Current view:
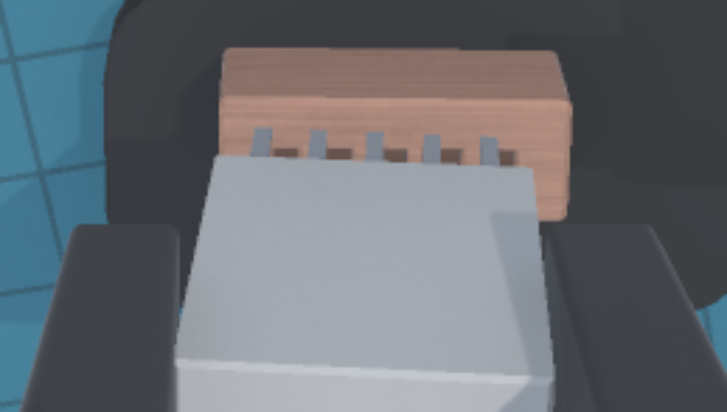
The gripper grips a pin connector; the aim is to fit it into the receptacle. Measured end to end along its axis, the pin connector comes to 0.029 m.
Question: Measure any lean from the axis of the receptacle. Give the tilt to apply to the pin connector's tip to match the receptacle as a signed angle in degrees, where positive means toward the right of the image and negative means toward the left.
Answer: -3°
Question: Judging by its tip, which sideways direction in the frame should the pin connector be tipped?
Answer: Left
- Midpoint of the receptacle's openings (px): (394, 162)
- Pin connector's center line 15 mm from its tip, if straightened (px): (385, 264)
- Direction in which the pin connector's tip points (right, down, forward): [0.09, -0.27, 0.96]
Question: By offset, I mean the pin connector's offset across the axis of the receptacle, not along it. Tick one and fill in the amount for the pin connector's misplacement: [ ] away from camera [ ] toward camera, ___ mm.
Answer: Toward camera, 3 mm
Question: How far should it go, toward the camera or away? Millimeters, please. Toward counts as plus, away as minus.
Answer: -3 mm
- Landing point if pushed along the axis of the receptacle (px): (373, 114)
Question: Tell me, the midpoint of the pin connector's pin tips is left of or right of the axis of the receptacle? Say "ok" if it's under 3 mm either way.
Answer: ok
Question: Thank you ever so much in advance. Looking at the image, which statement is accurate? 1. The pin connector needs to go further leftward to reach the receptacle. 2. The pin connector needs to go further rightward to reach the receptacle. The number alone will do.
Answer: 2
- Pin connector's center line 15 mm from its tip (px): (368, 263)
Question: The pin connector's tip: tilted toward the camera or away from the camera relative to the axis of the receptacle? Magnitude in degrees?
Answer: 1 degree away
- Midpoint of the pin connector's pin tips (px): (375, 139)
